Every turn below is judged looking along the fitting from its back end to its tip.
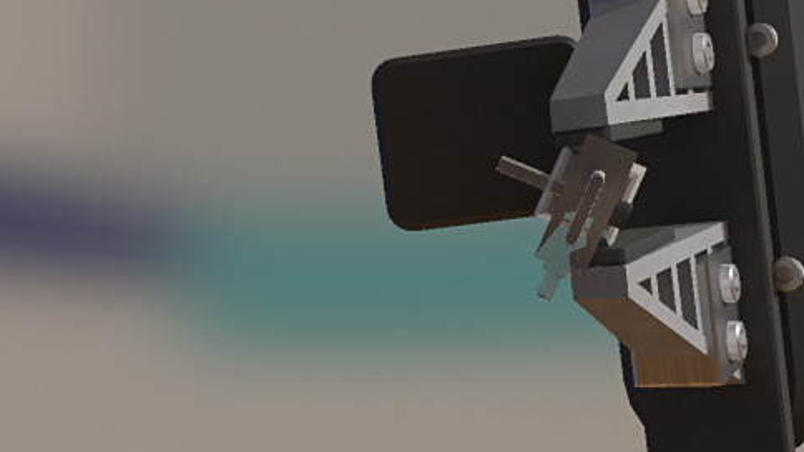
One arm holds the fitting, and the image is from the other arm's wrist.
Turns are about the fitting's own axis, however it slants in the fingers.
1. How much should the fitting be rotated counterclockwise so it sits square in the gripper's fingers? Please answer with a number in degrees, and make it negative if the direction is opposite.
-30
